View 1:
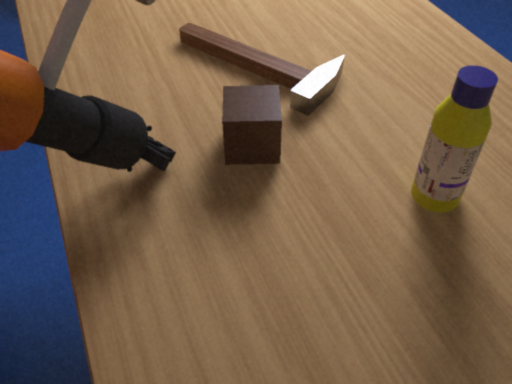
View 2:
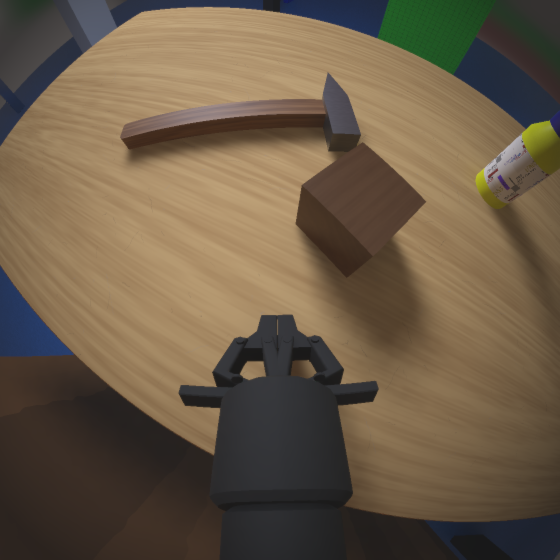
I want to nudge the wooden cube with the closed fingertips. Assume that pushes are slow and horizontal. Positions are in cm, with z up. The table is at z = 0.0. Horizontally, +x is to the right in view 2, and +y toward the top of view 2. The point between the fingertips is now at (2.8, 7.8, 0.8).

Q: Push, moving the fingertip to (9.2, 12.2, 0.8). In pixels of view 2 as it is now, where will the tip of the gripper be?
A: (369, 254)

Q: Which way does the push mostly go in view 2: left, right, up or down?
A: right

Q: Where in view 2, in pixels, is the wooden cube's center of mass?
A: (356, 212)

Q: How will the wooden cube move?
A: It slides, and turns counterclockwise by about 35° (seen from above).
